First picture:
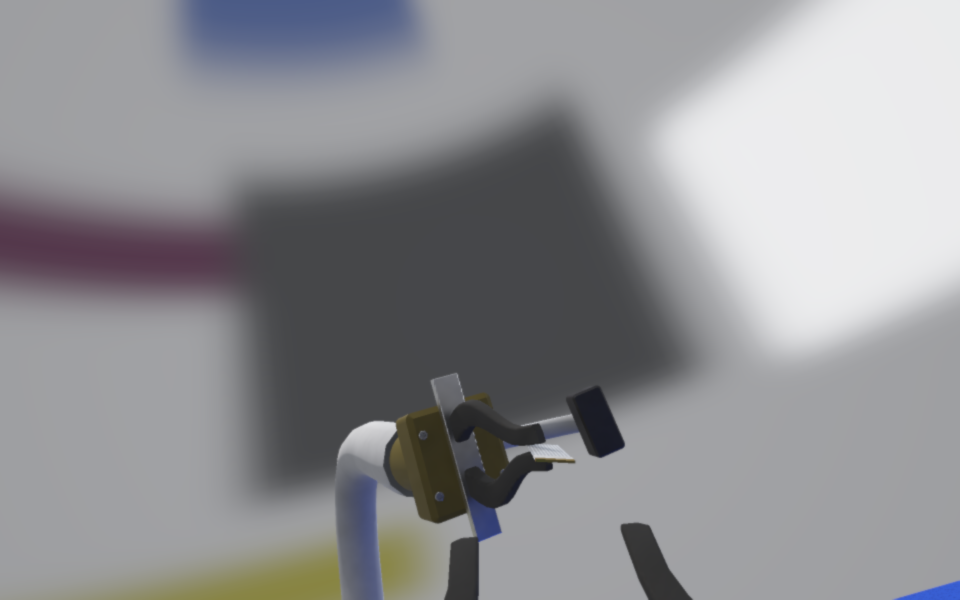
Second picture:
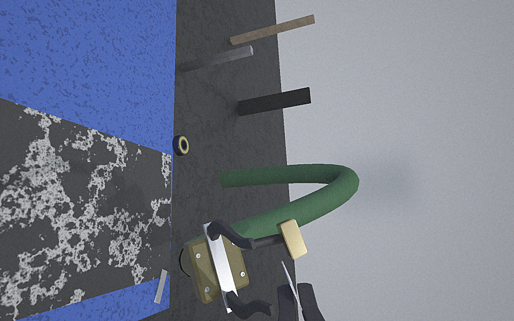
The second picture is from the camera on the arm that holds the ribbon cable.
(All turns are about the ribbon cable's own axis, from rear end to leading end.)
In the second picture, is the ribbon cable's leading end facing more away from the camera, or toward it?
Away
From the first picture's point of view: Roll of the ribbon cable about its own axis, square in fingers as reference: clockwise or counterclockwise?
Clockwise
